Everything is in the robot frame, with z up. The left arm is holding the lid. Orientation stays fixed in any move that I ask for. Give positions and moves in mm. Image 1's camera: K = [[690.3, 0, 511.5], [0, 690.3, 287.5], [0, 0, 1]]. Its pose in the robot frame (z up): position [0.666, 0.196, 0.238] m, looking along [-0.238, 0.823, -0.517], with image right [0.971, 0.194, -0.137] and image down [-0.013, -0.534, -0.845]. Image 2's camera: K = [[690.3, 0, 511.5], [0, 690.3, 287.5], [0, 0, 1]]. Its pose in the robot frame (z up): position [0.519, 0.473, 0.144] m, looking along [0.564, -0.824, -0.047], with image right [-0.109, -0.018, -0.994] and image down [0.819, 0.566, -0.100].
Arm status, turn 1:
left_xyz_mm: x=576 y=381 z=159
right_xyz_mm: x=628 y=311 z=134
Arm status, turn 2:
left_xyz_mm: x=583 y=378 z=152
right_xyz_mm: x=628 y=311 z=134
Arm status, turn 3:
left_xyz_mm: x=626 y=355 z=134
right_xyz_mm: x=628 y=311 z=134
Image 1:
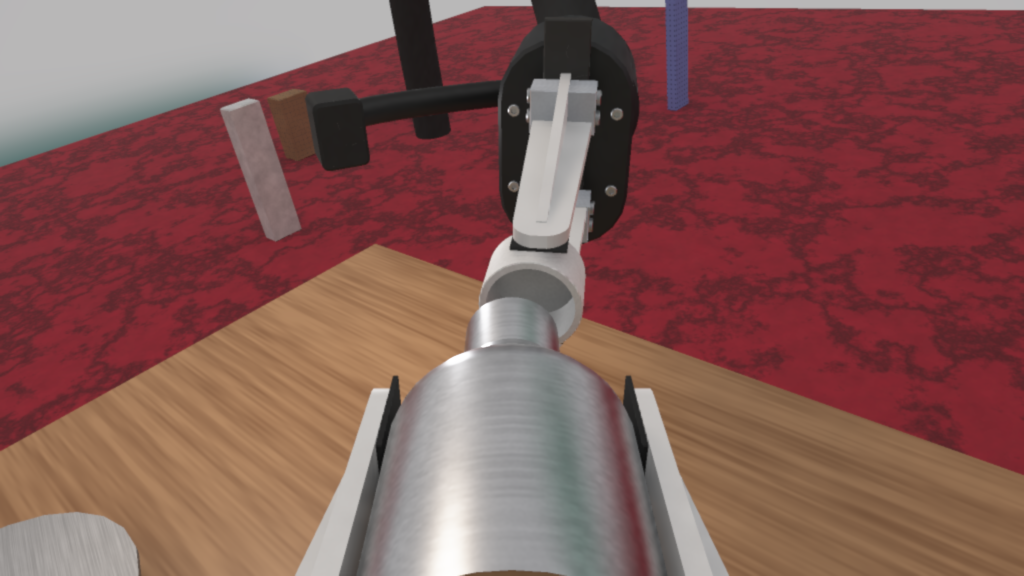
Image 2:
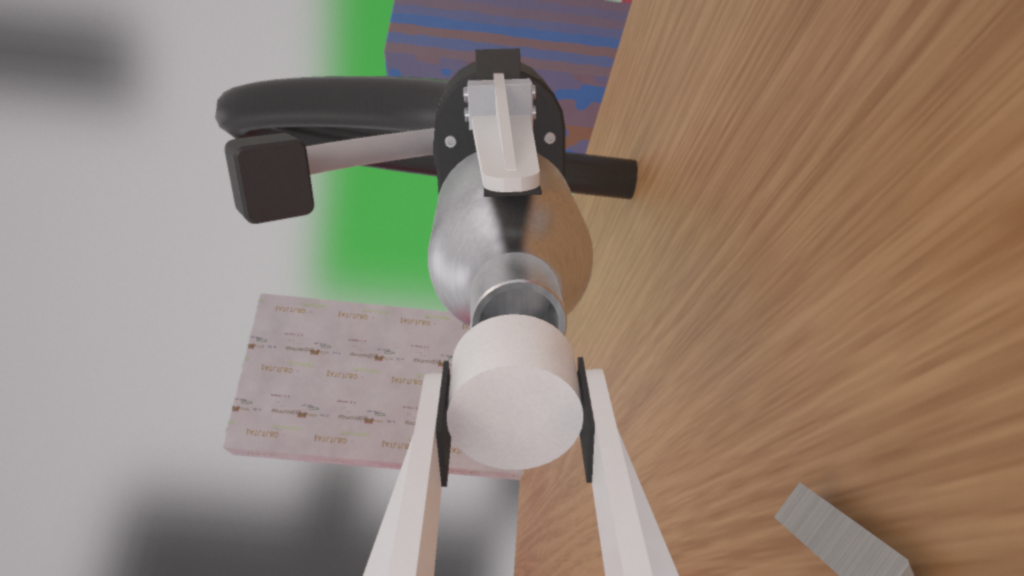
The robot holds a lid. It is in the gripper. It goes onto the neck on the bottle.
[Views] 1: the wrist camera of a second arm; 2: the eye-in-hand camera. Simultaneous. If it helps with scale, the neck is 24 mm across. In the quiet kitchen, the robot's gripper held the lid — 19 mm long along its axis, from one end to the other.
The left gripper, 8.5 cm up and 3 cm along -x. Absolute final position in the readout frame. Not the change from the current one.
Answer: x=596 y=355 z=219
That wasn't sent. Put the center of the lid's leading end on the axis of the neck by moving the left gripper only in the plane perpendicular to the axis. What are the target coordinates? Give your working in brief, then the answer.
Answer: Now at x=626 y=355 z=134
Move by x=-5 y=-1 z=-1
x: 626 - 5 = 621
y: 355 - 1 = 354
z: 134 - 1 = 133
=> x=621 y=354 z=133
